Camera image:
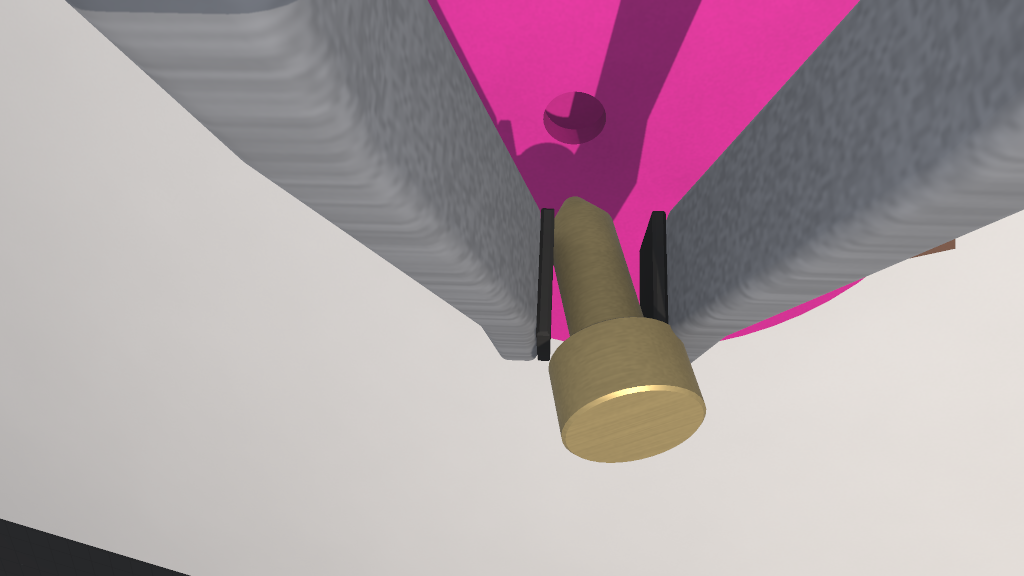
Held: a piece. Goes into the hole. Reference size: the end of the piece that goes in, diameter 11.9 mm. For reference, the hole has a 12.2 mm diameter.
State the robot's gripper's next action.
Swing the piece's tail end 10.9° left, pivoting on its leading end. Move the piece 5.6 mm towards the camera. Then push it straight in.
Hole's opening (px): [574, 118]
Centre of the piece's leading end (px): [573, 204]
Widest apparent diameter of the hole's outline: 63 px
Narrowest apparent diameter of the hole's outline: 52 px
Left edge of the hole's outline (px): [543, 119]
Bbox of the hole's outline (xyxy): [543, 91, 606, 144]
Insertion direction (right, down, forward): [0.07, -0.75, 0.65]
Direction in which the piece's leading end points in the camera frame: [-0.12, -0.75, 0.65]
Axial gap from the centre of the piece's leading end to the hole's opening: 18.5 mm
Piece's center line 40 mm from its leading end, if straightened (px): [571, 390]
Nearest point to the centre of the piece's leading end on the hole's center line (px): [573, 181]
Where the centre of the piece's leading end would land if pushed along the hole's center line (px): [573, 142]
